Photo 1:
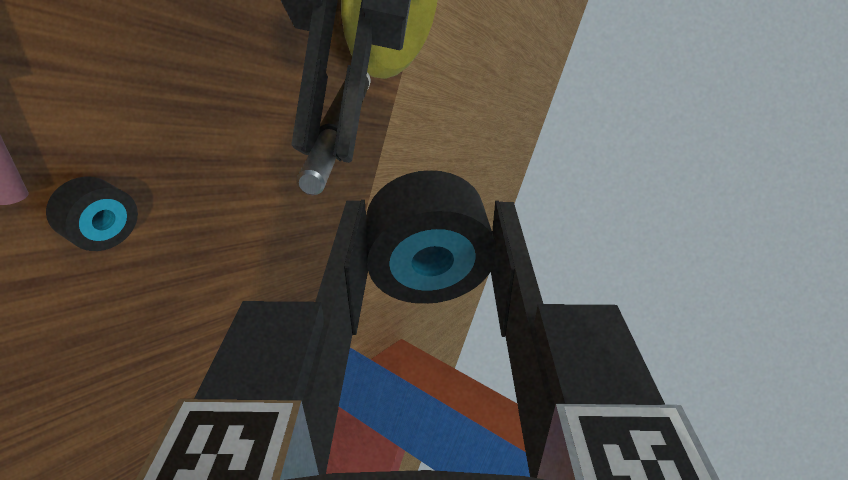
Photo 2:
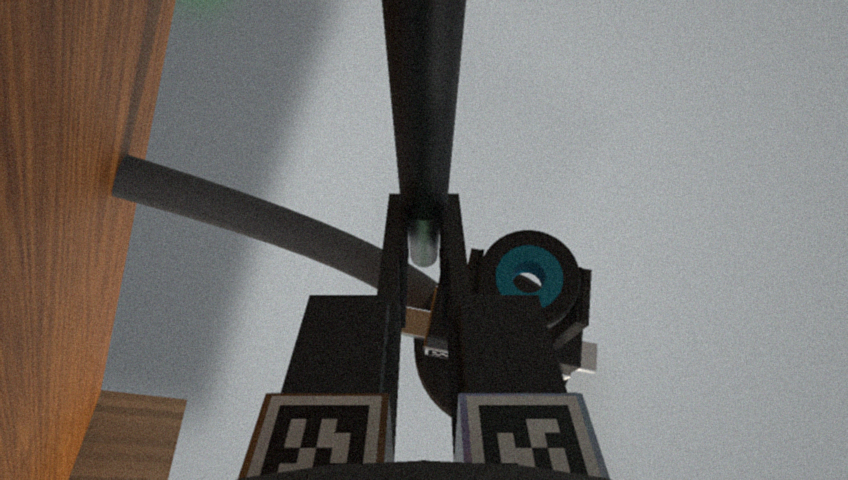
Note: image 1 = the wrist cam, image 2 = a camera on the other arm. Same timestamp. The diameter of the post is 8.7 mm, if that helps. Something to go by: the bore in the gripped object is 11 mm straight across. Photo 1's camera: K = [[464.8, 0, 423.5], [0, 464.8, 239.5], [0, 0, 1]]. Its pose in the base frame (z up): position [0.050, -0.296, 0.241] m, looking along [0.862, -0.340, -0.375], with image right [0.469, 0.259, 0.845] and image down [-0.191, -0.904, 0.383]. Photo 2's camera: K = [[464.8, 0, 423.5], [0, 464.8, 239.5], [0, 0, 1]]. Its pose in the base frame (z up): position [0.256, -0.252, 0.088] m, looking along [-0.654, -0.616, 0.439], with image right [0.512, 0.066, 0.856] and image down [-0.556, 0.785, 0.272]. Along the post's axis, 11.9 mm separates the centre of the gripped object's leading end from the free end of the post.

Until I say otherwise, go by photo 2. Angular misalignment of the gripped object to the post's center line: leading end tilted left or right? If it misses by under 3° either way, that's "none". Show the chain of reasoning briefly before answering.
Leading end at x=528, y=276
10 mm back along its center line: x=527, y=283
If it were straight, that would be at x=523, y=286
The difference has a component of 3.2 px right
At about 2.89 px/mm, that's 3.2 / 2.89 = 1.1 mm
Its tail end leans asin(1.1 / 10) = 6° that way, so its leading end points left
Answer: left
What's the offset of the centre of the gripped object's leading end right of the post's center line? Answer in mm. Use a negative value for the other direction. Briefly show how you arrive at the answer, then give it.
Leading end at x=528, y=276, post at x=423, y=255
Gap along the axis ≈ 11.9 mm
Pushed straight on, it lands at x=536, y=263
Its miss has a component of 110.4 px right
Scale that way ≈ 3.23 px/mm
Offset = 110.4 / 3.23 = 34.2 mm
Answer: 34.2
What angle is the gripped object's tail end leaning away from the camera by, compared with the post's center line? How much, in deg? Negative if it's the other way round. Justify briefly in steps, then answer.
Leading end at x=528, y=276
10 mm back along its center line: x=527, y=283
If it were straight, that would be at x=523, y=286
The difference has a component of 4.2 px away from the camera
At about 2.63 px/mm, that's 4.2 / 2.63 = 1.6 mm
Its tail end leans asin(1.6 / 10) = 9° that way, so its leading end points towards the camera
Answer: 9
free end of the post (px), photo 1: x=309, y=184
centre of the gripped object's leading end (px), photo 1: x=424, y=217
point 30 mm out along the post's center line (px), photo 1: x=283, y=240
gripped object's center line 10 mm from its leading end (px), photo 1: x=429, y=241
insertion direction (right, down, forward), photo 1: [0.01, -0.56, 0.83]
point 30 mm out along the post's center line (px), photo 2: x=423, y=286
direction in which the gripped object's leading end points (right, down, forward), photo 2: [-0.15, -0.30, -0.94]
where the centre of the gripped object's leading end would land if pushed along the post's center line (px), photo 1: x=425, y=197
